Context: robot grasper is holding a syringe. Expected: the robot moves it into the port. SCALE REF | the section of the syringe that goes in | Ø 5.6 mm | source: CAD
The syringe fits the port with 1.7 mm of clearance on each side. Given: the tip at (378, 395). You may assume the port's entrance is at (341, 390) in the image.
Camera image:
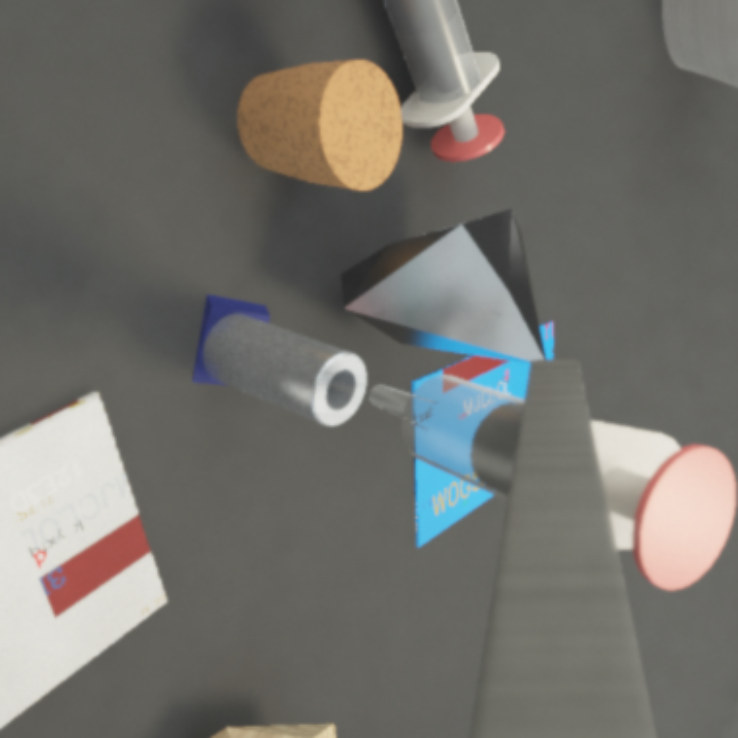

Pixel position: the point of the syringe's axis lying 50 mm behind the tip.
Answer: (536, 458)
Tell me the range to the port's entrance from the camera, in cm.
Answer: 18.5 cm
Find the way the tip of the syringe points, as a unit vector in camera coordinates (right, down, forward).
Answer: [-0.66, -0.20, 0.73]
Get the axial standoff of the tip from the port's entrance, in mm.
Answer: 5 mm
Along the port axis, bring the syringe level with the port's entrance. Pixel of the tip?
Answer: (361, 388)
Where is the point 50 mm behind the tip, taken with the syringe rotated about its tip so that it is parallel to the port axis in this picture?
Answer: (588, 474)
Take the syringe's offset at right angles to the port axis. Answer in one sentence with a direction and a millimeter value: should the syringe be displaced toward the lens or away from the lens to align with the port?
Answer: It should be displaced 6 mm toward the lens.
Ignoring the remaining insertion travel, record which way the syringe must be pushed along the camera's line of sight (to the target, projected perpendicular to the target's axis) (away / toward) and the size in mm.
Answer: Toward, 6 mm
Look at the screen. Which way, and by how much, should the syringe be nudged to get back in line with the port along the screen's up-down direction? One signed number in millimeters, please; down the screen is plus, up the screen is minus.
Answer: +2 mm
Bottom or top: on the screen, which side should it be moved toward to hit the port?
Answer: bottom
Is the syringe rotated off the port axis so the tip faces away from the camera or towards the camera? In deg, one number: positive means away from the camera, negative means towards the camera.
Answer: 19
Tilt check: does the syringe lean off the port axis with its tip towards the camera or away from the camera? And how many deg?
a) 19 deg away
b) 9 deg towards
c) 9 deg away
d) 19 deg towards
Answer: a
